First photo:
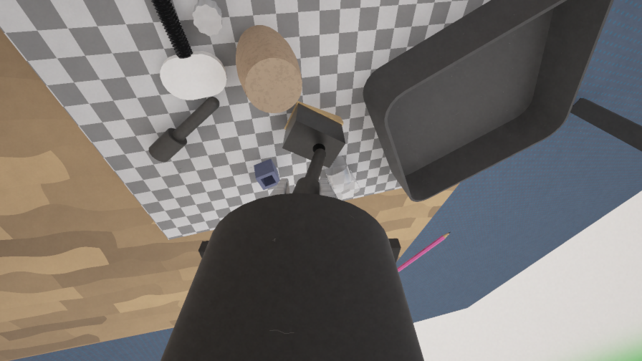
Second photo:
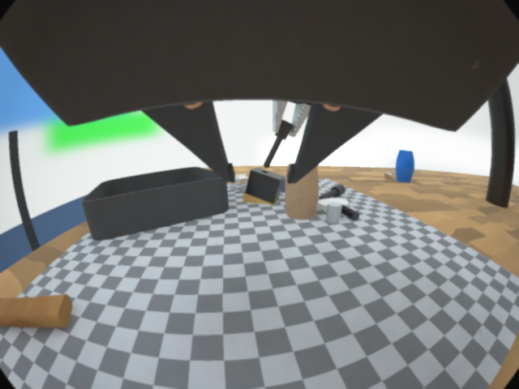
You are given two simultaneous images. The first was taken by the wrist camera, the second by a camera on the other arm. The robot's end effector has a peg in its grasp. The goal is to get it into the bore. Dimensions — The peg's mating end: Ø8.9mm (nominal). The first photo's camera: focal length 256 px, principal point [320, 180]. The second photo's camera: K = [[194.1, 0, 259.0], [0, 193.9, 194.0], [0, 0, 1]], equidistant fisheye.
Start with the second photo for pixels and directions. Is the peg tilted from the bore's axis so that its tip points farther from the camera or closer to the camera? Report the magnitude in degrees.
2 deg closer
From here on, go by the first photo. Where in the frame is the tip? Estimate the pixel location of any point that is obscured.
[321, 151]
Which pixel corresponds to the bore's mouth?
[318, 149]
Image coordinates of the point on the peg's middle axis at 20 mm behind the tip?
[316, 166]
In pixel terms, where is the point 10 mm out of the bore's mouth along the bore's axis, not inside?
[319, 156]
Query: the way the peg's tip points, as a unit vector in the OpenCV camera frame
[0.18, -0.59, 0.79]
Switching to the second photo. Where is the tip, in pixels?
[265, 167]
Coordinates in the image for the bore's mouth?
[265, 171]
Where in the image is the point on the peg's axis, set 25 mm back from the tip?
[273, 150]
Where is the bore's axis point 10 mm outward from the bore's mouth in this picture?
[267, 164]
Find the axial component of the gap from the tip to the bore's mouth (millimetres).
5.9
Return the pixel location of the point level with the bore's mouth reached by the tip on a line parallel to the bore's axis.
[264, 171]
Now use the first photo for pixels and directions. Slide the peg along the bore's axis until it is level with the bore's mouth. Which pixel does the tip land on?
[320, 147]
